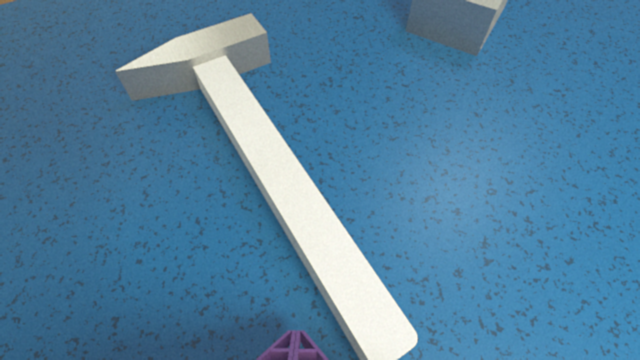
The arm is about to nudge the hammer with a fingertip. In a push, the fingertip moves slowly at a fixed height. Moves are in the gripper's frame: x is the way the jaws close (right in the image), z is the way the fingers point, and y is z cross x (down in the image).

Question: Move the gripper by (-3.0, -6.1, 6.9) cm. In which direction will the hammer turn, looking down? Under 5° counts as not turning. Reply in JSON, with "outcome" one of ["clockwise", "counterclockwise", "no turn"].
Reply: {"outcome": "no turn"}

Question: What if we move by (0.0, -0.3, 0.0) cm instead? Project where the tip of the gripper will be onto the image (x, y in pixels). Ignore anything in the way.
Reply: (296, 329)

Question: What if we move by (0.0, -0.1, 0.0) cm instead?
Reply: (296, 334)
